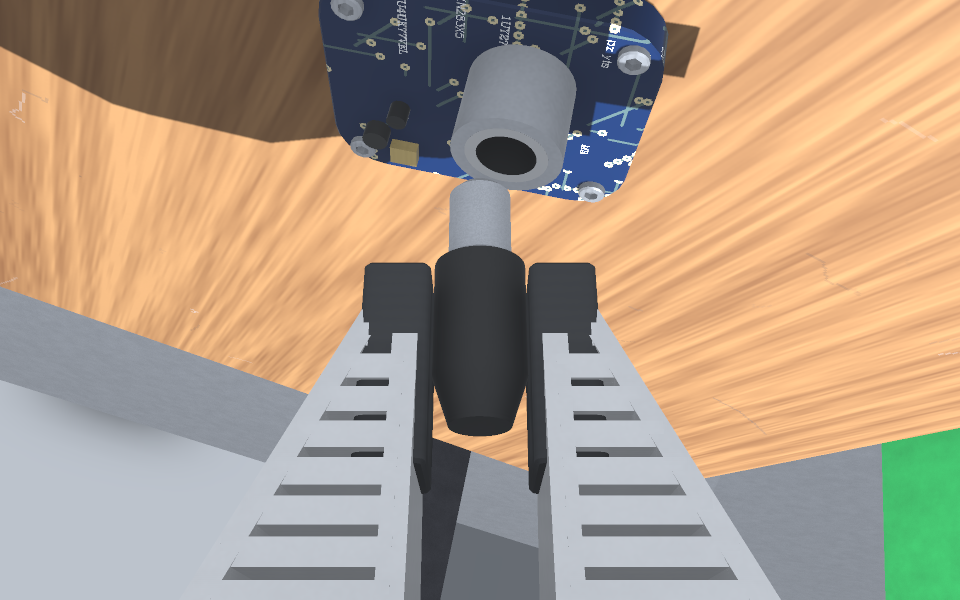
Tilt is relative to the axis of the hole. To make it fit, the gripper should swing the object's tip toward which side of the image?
Right
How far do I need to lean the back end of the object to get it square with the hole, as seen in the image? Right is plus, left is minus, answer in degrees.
-11°
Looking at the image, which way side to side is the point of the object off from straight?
Left
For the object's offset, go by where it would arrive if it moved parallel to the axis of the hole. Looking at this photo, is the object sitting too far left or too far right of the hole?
It's sitting too far left.
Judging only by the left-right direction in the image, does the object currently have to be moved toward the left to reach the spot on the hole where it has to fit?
No
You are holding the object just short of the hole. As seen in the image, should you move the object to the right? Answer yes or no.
Yes
